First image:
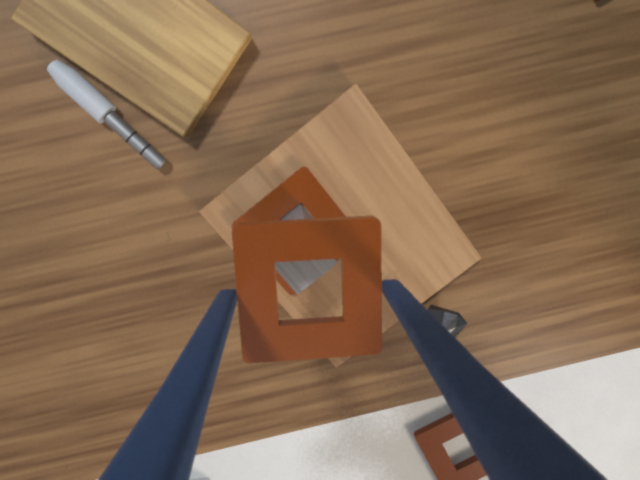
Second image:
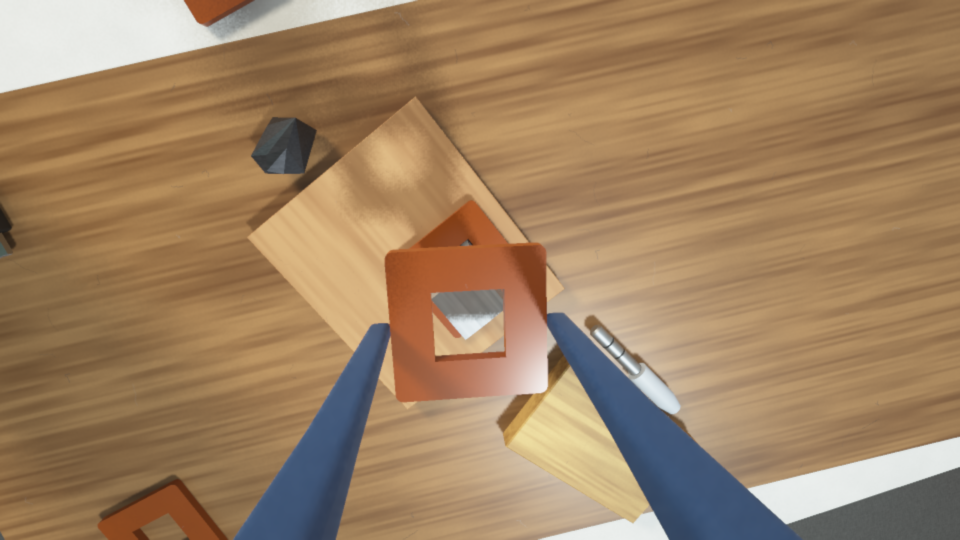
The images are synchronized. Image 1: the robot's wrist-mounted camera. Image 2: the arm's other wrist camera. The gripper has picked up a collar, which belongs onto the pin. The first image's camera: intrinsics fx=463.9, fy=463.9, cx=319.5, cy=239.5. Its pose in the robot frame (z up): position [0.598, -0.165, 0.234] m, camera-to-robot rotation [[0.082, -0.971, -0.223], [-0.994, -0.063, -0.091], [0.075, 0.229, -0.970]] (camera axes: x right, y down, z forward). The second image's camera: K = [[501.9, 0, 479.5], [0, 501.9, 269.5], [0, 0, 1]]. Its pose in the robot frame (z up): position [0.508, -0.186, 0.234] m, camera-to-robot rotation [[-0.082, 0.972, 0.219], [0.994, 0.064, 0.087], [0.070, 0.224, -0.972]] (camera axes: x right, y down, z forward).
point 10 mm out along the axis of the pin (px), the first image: (302, 268)
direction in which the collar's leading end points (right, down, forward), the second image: [-0.07, -0.23, 0.97]
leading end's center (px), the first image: (309, 287)
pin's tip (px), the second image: (469, 303)
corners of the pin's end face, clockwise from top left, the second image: (430, 299), (474, 265), (508, 306), (465, 339)
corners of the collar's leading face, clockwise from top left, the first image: (232, 222), (378, 214), (379, 347), (243, 356)
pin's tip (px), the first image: (301, 260)
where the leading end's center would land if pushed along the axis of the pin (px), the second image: (465, 297)
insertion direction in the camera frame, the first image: [-0.07, -0.23, 0.97]
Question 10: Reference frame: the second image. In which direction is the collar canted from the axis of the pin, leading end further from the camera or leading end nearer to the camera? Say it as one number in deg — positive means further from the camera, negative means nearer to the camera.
0
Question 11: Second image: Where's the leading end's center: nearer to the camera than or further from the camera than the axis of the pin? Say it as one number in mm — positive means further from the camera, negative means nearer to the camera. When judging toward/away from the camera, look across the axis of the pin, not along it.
-2.2
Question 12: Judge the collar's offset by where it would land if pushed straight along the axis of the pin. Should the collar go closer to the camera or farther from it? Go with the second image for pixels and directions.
Farther
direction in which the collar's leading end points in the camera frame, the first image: [-0.07, -0.23, 0.97]
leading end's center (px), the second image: (468, 320)
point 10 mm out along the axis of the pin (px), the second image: (471, 312)
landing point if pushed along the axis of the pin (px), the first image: (305, 265)
